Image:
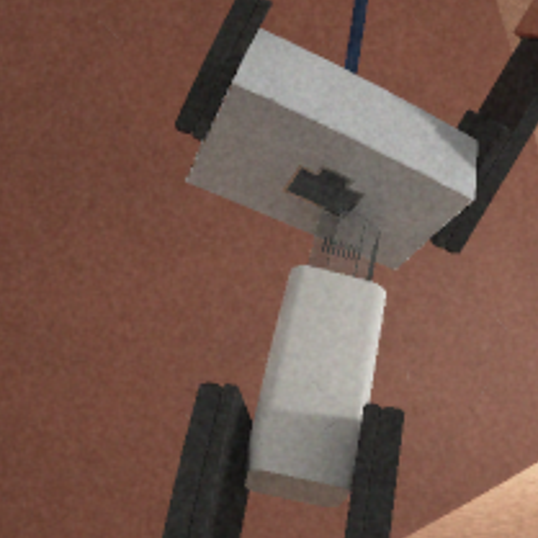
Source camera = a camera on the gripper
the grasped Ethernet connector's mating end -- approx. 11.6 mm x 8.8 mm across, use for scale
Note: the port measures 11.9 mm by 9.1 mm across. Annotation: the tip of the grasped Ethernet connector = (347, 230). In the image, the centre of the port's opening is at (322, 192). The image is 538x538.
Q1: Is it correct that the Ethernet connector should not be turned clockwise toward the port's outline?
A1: No
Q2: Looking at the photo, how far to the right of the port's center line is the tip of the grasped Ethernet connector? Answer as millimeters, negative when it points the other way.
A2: 6.0
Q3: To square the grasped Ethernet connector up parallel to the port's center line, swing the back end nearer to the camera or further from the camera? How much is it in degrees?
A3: 0°
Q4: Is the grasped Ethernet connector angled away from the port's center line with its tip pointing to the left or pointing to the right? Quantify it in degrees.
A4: Right, 1°
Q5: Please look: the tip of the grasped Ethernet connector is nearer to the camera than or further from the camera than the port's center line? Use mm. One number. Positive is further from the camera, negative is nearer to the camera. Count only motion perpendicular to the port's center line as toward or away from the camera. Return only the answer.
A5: 7.4
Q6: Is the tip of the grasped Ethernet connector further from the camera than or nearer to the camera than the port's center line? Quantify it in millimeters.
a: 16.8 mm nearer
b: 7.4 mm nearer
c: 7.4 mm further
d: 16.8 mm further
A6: c
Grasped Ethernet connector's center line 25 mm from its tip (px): (323, 343)
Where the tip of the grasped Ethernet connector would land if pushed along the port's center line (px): (348, 224)
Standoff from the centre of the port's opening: 1.4 mm
